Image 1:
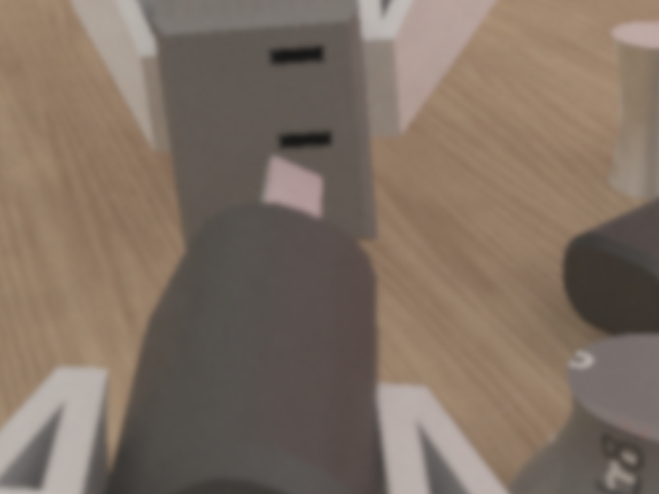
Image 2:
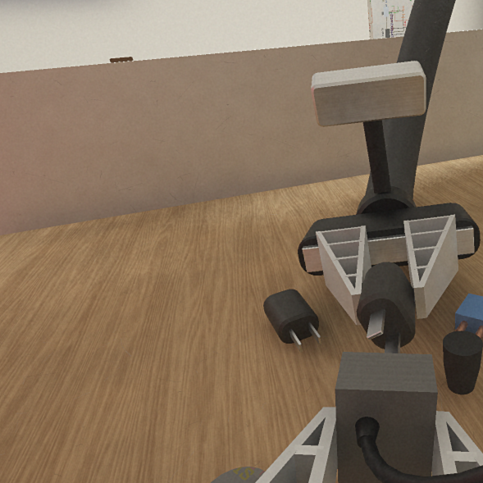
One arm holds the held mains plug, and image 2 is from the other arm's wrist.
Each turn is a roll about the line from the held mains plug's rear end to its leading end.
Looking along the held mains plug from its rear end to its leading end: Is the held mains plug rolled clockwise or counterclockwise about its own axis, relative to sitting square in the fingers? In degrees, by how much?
Clockwise, 22.9°
